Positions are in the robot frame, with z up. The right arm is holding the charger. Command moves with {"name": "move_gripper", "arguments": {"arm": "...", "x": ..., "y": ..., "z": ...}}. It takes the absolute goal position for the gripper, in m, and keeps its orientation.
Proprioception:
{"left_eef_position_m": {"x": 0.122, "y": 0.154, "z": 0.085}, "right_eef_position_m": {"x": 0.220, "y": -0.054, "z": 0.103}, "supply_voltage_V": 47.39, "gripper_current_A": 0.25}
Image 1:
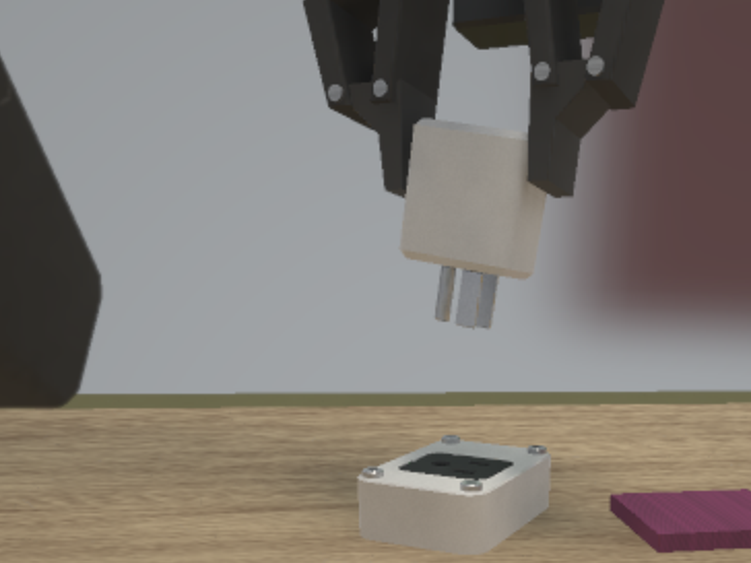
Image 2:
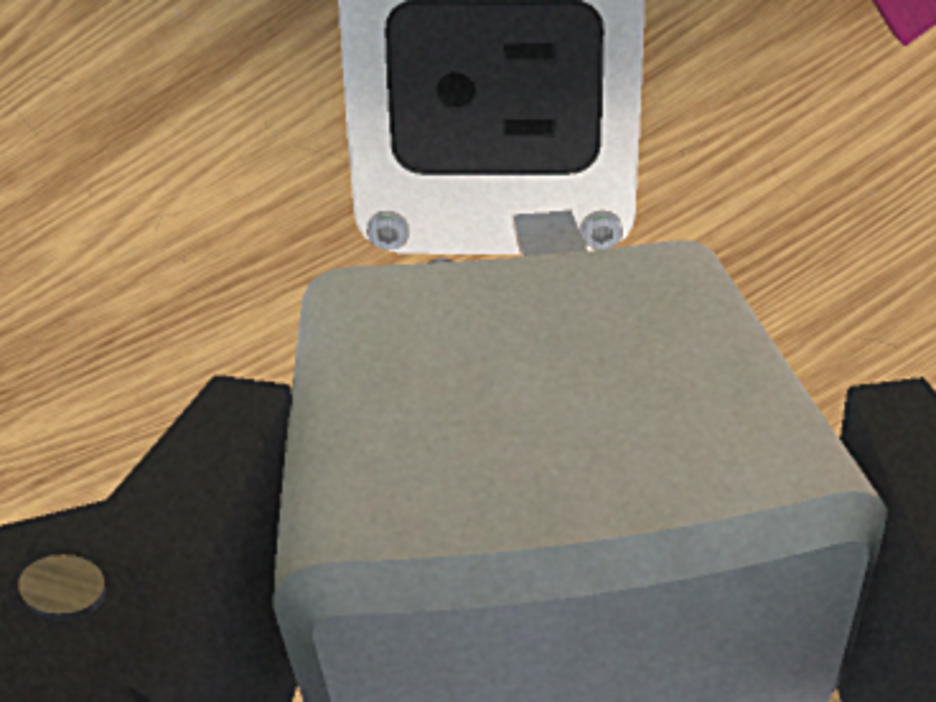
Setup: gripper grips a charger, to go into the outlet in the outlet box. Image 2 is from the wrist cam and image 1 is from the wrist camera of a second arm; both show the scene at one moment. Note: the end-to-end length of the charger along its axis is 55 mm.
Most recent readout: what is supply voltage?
47.39 V
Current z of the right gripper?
0.103 m
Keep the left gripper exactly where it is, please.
{"name": "move_gripper", "arguments": {"arm": "left", "x": 0.122, "y": 0.154, "z": 0.085}}
